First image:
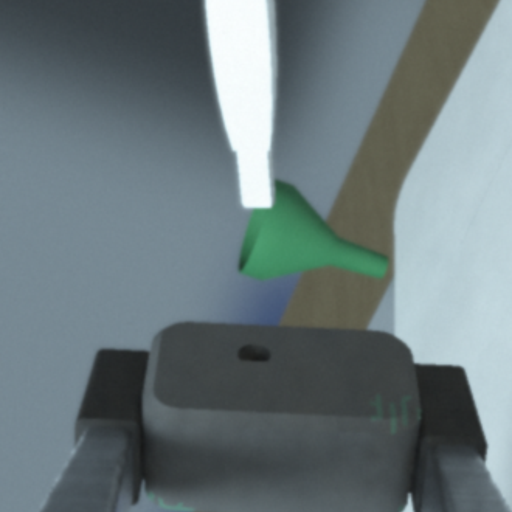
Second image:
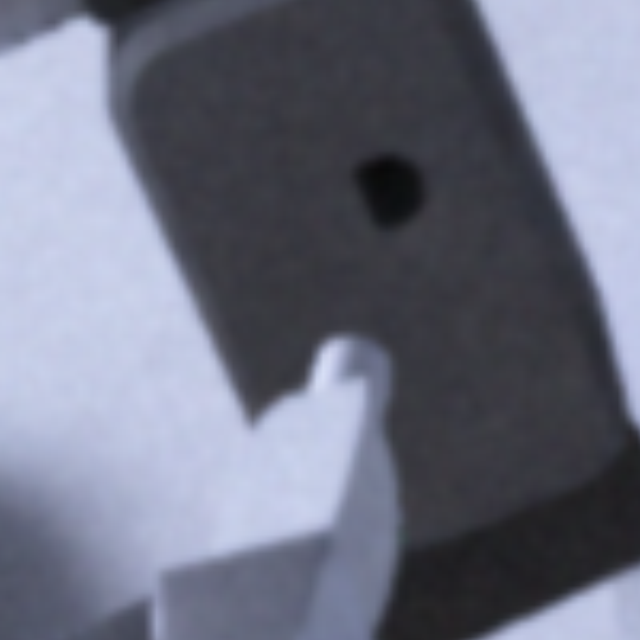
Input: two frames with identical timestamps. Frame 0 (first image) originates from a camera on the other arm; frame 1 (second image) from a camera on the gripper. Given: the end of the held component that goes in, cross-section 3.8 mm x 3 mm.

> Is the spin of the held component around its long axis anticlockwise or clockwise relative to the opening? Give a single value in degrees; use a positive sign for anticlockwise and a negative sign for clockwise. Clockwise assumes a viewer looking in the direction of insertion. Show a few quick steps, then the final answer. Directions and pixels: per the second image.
Across its leading end, its midline runs from [323, 380] to [381, 365]
Matched to the opening, that would run from [324, 383] to [380, 362]
So it's rolled about 5° clockwise
=> -5
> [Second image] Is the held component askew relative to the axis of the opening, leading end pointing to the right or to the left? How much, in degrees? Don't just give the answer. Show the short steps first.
Leading end at [352, 372]
30 mm back along its center line: [295, 576]
If it were straight, that would be at [380, 621]
The difference has a component of 78.1 px to the left
At about 22.69 px/mm, that's 78.1 / 22.69 = 3.4 mm
Its rear end leans asin(3.4 / 30) = 7° that way, so its leading end points to the right
=> right, 7°
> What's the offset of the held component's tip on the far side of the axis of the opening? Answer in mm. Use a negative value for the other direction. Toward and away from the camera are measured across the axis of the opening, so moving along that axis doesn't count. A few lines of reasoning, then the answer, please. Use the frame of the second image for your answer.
The second image: leading end at [352, 372], opening at [386, 191]
The first image: leading end at [258, 201], opening at [254, 354]
Let g be the gap along the axis, d the offset away from the second image's camera, and s the offset to the right in the second image
s ≈ -2.9 mm
In the second image it looks 8.7 mm out along the axis: 0.33 g + 0.94 d + 0.02 s = 8.7
In the first image it looks 17.6 mm out along the axis: 0.78 g - 0.16 d + 0.6 s = 17.6
Solving: g = 24.9 mm, d = 0.6 mm
=> 0.6
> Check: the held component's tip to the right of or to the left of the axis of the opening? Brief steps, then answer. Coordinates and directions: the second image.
Leading end at [352, 372], opening at [386, 191]
Gap along the axis ≈ 24.8 mm
Pushed straight in, it lands at [334, 207]
Its miss has a component of 53.6 px to the left
Scale that way ≈ 18.34 px/mm
Offset = 53.6 / 18.34 = 2.9 mm
=> left
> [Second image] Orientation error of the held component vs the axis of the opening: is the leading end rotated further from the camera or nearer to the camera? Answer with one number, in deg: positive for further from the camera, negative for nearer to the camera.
5
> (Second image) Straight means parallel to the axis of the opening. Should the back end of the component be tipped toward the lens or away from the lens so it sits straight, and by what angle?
Away from the lens, 5°
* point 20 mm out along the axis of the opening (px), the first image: [260, 223]
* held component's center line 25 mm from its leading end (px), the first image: [241, 7]
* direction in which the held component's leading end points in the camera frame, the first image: [0.09, 0.80, 0.59]
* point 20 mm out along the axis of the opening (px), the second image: [404, 321]
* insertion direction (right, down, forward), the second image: [0.02, -0.36, 0.93]
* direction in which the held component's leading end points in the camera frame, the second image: [0.14, -0.29, 0.95]
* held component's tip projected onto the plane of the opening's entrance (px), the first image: [251, 368]
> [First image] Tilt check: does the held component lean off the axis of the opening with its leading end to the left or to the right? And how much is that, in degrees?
right, 6°
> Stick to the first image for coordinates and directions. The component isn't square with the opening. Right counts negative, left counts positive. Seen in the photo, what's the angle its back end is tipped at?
6°
